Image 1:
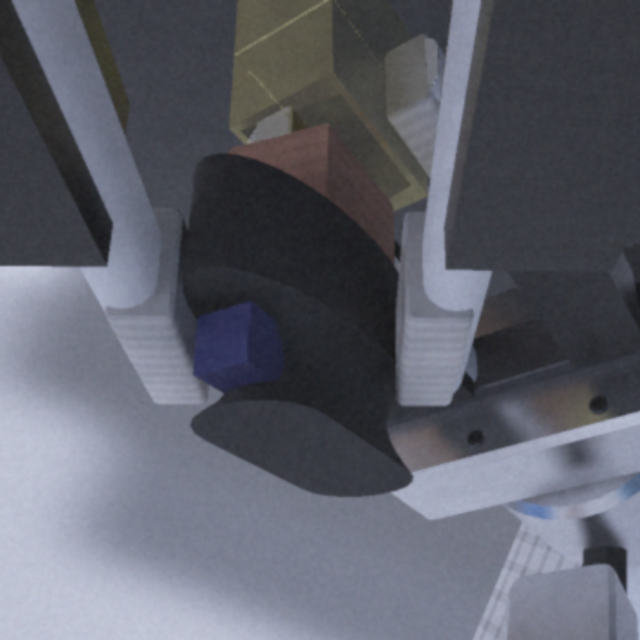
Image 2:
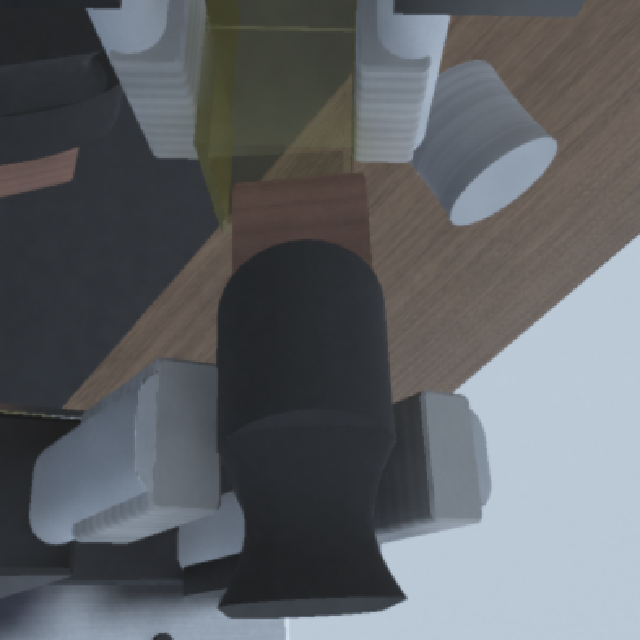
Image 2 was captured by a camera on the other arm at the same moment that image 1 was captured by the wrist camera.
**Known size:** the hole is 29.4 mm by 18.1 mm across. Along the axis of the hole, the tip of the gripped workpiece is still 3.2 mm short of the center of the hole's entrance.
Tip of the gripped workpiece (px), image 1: (319, 179)
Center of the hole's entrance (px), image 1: (334, 164)
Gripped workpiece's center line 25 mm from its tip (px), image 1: (315, 304)
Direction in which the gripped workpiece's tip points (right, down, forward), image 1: [0.00, -0.93, 0.36]
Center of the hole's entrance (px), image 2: (280, 194)
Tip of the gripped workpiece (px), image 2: (296, 218)
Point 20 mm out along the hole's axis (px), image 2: (273, 329)
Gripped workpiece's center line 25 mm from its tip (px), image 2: (302, 388)
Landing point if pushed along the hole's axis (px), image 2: (297, 198)
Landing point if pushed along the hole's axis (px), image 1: (319, 166)
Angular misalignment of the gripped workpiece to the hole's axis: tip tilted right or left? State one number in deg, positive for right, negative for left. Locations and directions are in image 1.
1
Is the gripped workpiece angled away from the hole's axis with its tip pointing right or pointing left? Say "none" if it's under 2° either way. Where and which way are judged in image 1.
none
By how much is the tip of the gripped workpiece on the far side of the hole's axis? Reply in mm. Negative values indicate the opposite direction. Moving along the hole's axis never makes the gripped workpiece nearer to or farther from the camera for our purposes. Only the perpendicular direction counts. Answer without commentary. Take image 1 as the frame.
0.5
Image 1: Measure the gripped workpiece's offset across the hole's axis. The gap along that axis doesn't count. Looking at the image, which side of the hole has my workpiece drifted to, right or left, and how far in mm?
Left, 2.6 mm
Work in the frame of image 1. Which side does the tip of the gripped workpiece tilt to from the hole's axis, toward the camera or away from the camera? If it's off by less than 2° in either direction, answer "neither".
Toward
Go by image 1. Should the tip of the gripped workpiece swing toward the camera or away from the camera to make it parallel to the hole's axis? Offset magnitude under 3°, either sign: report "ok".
Away
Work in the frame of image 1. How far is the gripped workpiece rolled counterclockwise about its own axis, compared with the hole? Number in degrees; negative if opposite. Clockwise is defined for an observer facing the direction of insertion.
-3
